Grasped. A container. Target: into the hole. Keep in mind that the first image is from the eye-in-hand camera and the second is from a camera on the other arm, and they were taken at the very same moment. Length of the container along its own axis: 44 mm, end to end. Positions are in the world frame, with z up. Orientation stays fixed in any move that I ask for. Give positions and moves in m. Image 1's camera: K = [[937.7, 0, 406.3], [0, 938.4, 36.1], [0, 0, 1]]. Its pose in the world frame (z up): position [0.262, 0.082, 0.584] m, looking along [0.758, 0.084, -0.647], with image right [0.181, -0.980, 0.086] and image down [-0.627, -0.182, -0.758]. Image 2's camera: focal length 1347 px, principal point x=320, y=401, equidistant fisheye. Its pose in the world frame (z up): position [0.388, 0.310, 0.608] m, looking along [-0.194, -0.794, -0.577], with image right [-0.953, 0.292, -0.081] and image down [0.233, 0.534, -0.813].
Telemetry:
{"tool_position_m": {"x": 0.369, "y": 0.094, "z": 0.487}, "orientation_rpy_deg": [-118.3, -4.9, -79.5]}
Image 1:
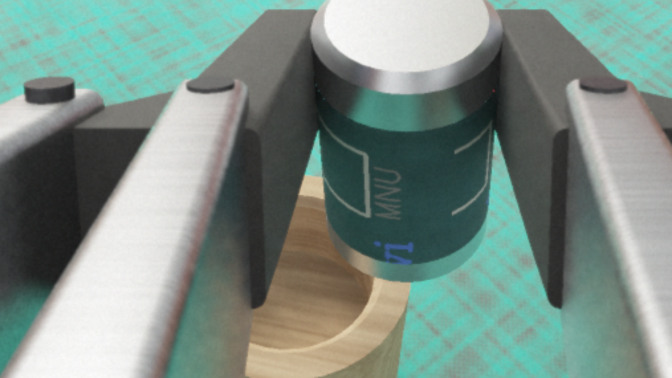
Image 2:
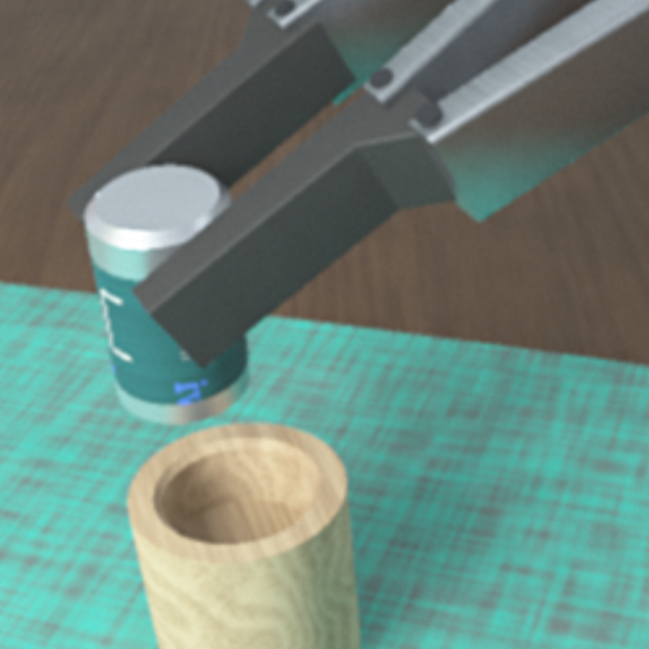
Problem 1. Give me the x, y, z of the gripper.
{"x": 0.369, "y": 0.094, "z": 0.487}
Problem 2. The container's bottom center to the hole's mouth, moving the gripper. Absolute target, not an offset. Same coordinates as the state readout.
{"x": 0.365, "y": 0.113, "z": 0.474}
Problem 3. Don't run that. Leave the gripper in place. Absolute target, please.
{"x": 0.369, "y": 0.094, "z": 0.487}
